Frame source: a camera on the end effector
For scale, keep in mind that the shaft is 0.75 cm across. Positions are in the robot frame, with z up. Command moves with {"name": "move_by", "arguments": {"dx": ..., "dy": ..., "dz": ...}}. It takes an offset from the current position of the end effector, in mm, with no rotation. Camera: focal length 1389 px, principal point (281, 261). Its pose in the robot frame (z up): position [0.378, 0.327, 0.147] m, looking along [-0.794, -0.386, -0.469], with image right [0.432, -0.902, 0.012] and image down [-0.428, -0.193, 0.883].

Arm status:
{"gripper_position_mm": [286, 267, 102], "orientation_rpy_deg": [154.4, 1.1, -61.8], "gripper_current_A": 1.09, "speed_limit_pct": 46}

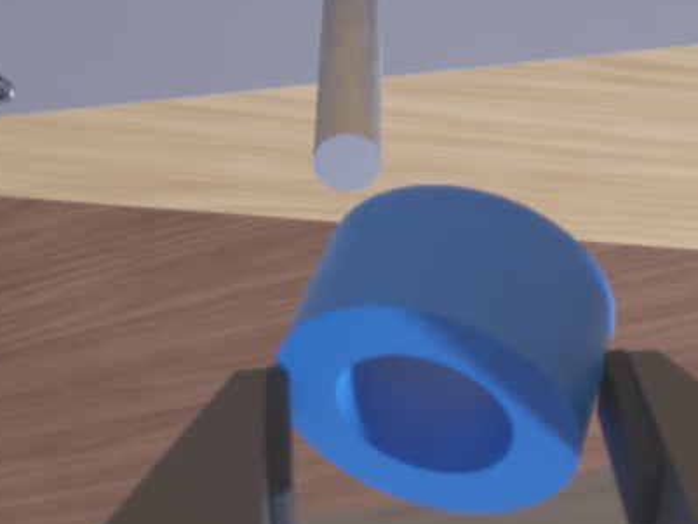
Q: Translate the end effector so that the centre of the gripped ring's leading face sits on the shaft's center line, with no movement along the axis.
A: {"name": "move_by", "arguments": {"dx": -10, "dy": 7, "dz": 2}}

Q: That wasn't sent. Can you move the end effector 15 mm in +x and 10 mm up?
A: {"name": "move_by", "arguments": {"dx": 15, "dy": 0, "dz": 10}}
